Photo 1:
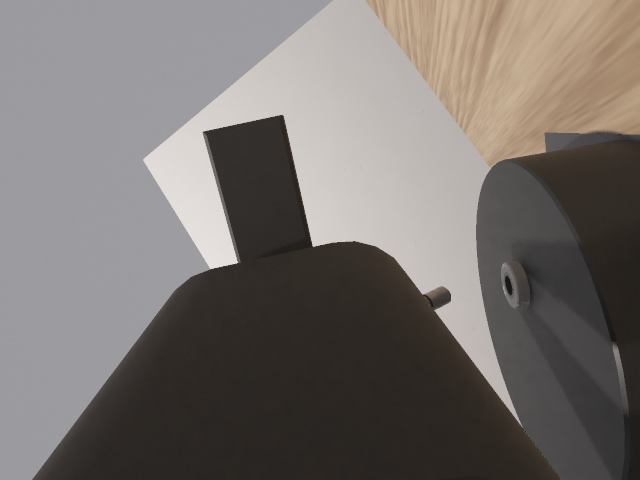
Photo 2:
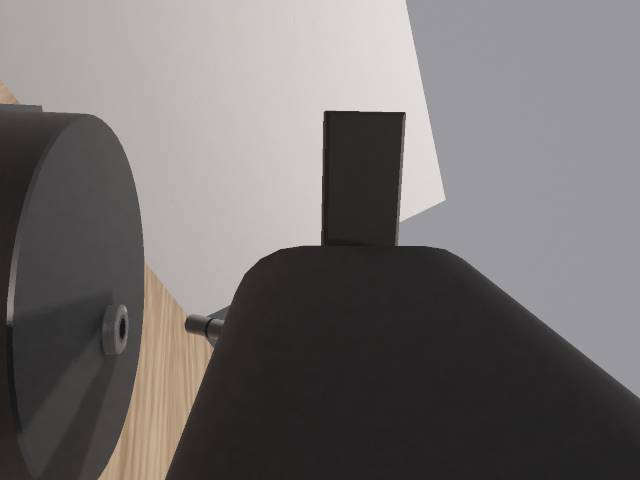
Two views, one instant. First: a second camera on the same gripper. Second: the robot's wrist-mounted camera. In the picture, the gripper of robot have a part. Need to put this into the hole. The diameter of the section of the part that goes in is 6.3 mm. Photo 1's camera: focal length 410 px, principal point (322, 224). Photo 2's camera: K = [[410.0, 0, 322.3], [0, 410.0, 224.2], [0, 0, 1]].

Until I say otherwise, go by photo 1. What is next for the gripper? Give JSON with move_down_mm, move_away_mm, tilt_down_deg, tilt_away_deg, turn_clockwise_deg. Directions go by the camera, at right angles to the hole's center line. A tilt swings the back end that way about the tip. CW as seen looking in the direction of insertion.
{"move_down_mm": 0.1, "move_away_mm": -1.1, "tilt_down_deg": -15, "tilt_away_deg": 30, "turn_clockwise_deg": 0}

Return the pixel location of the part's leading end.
(446, 293)

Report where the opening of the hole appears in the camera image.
(508, 285)

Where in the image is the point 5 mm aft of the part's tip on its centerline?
(435, 299)

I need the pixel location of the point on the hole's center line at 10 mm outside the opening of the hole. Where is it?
(478, 289)

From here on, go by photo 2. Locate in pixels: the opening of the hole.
(122, 328)

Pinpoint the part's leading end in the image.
(188, 322)

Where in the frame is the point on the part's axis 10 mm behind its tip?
(213, 328)

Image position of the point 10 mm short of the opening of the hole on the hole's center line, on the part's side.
(154, 326)

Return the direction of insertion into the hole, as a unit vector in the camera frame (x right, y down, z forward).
[-0.98, 0.01, -0.20]

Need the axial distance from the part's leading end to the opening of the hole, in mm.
20.8 mm

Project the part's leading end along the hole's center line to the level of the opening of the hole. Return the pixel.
(123, 326)

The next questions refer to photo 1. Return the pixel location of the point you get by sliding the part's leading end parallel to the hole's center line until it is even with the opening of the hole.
(507, 285)

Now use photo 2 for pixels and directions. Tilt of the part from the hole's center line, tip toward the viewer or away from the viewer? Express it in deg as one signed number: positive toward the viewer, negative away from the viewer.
-31

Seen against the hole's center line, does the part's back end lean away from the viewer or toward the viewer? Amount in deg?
toward, 31 degrees
